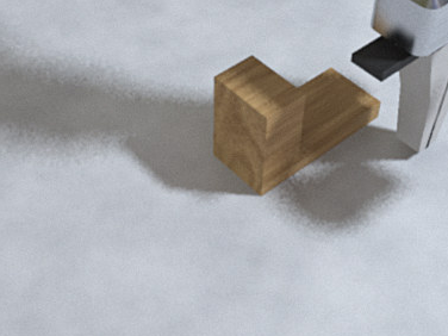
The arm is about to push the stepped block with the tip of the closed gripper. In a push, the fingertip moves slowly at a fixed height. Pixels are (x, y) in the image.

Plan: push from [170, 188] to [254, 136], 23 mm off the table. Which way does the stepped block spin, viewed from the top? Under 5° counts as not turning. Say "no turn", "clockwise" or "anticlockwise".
no turn

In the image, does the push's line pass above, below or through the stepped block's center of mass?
Through it

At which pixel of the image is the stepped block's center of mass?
[278, 123]

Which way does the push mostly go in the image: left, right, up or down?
right
